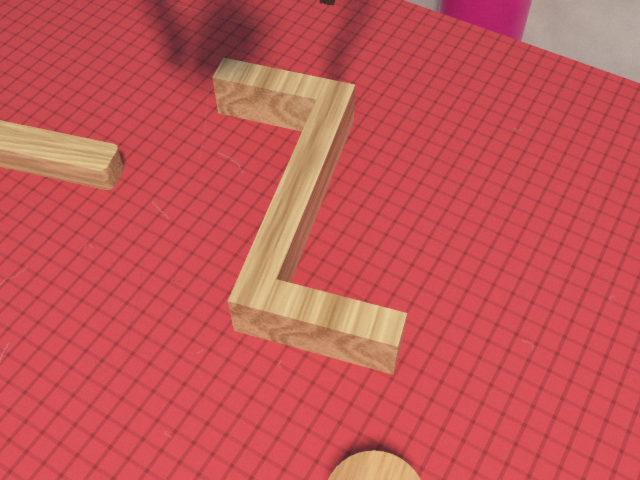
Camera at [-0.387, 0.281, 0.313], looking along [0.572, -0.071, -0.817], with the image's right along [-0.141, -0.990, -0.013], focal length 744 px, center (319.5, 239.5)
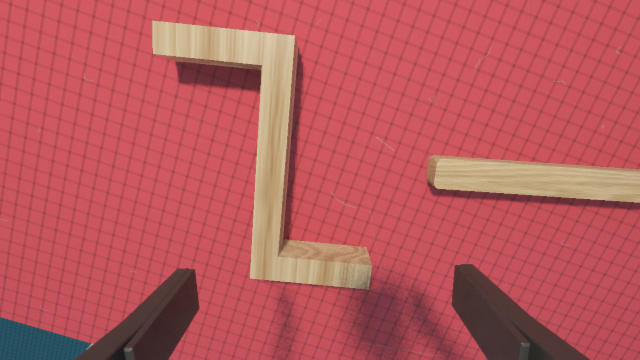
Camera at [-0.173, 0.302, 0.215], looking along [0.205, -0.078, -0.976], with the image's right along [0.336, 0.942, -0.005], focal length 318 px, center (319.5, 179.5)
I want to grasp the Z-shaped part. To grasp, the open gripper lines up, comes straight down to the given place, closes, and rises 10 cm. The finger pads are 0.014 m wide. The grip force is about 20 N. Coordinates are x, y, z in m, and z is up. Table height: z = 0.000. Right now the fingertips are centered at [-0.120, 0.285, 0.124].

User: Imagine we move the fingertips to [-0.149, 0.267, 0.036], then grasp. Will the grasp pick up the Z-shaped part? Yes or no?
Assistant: No
